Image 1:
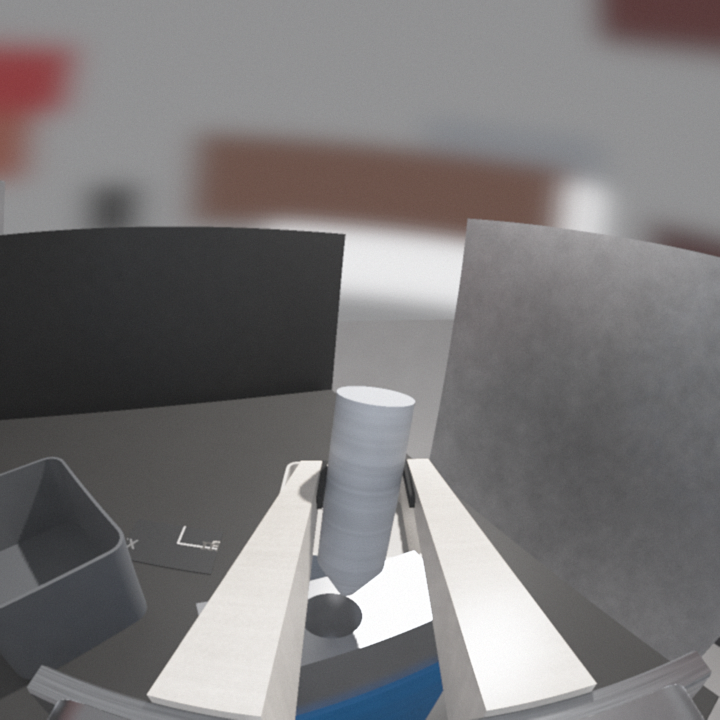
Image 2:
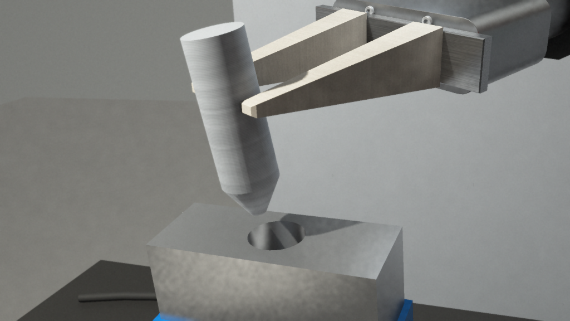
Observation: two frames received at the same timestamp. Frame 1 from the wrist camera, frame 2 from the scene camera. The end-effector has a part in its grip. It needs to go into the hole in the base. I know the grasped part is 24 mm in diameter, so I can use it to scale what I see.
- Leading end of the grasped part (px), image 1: (346, 590)
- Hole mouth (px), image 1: (330, 614)
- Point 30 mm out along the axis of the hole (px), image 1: (332, 558)
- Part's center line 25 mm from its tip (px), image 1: (354, 536)
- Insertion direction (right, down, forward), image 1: [-0.06, 0.97, 0.23]
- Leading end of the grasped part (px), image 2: (258, 211)
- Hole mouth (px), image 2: (276, 235)
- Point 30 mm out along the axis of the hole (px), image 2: (268, 168)
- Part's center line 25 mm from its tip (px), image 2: (244, 156)
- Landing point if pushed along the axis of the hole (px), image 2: (261, 234)
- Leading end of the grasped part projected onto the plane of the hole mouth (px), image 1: (345, 608)

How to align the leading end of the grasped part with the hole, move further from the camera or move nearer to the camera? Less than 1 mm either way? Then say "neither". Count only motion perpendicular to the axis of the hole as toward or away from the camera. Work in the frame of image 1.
Nearer

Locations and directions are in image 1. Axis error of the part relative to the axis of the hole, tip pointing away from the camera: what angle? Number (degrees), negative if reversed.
-5.1

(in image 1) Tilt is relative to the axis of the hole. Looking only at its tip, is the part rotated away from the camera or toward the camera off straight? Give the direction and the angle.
Toward the camera, 5.1°

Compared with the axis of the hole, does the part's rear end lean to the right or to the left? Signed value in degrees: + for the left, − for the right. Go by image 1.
-4.4

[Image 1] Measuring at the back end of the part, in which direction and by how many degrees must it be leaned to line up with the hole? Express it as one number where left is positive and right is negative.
+4.4°

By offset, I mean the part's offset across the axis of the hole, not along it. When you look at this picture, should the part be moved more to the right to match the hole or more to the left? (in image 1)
left

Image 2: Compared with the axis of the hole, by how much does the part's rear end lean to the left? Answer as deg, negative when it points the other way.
6.7

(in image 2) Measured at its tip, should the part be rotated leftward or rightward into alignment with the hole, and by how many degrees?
Leftward, 6.7°
